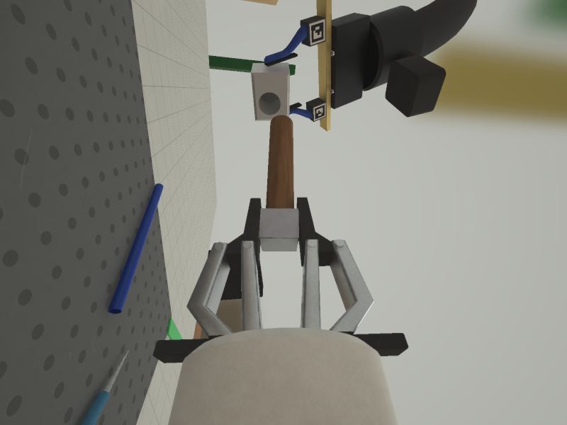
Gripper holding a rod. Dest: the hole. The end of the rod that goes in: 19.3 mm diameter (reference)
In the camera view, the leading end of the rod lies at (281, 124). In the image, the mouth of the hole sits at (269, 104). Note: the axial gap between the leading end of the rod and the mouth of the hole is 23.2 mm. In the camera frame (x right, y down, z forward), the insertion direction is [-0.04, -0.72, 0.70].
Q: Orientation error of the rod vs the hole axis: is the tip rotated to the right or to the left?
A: Right
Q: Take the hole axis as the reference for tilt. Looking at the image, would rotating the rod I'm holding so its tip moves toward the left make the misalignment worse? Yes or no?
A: No
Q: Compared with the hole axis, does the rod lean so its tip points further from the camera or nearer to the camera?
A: Nearer
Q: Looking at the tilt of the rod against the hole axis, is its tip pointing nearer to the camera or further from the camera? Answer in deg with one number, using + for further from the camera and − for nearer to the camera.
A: -16
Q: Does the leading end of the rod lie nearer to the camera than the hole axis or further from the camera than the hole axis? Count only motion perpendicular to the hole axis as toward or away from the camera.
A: Further
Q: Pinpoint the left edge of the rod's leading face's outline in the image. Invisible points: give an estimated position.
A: (270, 124)
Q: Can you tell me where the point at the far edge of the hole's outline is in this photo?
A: (270, 115)
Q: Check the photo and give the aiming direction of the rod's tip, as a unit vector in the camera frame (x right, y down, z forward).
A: [0.01, -0.88, 0.48]
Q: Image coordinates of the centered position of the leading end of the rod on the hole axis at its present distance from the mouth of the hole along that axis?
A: (269, 115)
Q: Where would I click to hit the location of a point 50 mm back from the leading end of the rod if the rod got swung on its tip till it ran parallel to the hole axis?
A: (283, 157)
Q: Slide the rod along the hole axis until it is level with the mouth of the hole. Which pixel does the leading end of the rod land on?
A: (280, 113)
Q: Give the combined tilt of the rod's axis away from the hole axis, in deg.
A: 16 deg
